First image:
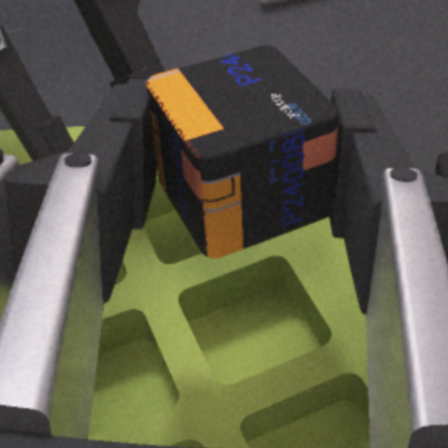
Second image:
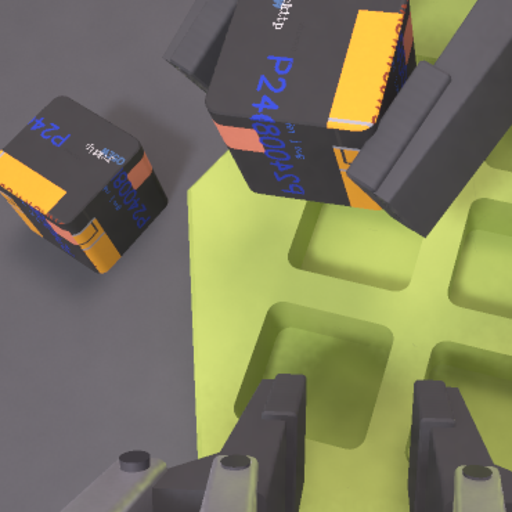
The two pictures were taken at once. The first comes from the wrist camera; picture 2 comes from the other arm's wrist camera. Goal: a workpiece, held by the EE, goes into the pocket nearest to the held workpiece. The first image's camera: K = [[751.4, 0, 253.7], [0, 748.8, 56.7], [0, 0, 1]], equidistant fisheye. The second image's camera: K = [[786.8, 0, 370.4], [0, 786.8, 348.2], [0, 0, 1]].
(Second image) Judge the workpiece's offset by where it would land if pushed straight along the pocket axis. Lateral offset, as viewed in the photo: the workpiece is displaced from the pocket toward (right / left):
Left
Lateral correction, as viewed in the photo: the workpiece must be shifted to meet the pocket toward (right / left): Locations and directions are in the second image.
Right
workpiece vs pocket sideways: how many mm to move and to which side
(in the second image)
4.2 mm, right
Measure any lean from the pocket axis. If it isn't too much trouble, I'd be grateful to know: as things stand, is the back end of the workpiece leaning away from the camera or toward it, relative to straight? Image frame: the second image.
Toward
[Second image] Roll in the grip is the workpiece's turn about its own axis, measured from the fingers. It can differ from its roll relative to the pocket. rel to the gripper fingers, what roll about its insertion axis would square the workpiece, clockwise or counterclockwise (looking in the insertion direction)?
clockwise
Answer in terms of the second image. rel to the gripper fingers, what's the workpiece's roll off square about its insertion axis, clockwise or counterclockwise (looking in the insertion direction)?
counterclockwise
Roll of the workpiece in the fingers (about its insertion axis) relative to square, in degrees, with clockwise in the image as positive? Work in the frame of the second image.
-27°
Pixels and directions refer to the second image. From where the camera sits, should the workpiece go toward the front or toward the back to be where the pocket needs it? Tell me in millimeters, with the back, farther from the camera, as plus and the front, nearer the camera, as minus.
+3.8 mm
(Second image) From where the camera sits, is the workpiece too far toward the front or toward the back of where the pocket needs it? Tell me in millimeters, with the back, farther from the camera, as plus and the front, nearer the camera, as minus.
-3.8 mm
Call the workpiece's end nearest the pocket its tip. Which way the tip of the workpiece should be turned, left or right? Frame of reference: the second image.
It should be turned to the left.
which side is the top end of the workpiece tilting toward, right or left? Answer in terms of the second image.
left
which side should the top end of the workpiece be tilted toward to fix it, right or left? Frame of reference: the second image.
right
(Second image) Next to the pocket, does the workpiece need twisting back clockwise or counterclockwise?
clockwise
